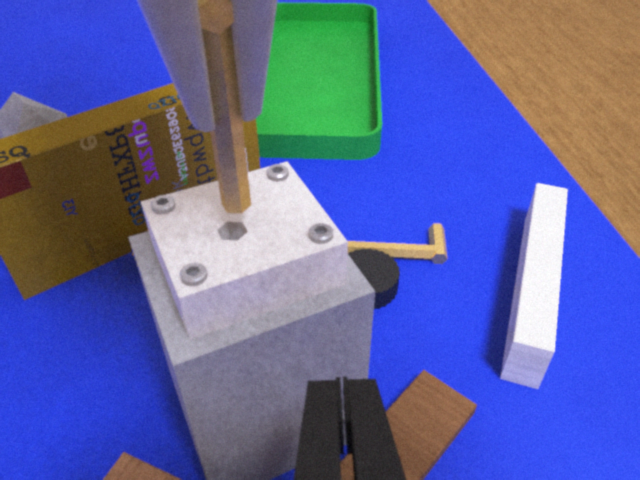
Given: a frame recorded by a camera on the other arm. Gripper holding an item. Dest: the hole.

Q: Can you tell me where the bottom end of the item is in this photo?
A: [236, 206]
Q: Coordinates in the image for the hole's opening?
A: [232, 230]
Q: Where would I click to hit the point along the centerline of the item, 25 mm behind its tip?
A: [226, 127]
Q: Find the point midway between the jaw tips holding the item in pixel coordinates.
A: [226, 120]
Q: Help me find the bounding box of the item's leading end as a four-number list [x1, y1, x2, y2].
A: [224, 199, 249, 213]
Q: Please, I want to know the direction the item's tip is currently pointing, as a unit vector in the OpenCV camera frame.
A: [0.00, 0.74, 0.68]
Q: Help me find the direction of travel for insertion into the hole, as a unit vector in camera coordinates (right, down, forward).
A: [0.00, 0.74, 0.68]
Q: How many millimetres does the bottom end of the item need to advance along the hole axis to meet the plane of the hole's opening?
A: 7 mm
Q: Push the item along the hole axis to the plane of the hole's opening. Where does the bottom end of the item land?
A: [239, 224]
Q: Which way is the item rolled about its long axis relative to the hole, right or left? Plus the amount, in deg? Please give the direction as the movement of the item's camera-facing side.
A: 1.6° right
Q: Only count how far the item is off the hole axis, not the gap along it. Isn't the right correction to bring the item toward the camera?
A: Yes
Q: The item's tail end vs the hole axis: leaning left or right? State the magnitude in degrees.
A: 0.0°
